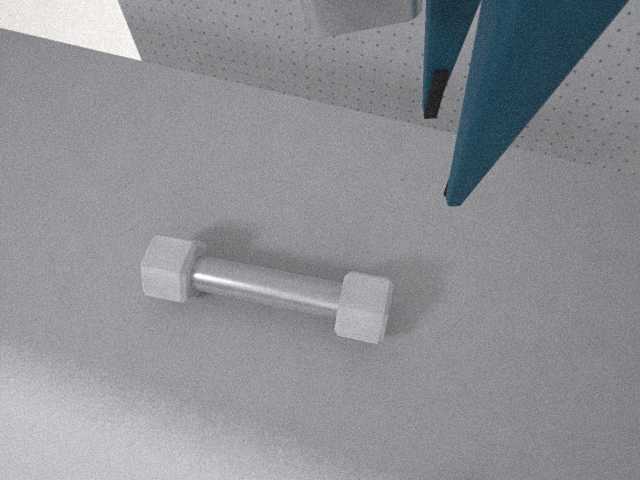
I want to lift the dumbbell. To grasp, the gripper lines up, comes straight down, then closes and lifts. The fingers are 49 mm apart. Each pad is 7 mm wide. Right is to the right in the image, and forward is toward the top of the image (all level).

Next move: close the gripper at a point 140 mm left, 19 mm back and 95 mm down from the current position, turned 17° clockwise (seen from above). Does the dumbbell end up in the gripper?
No.
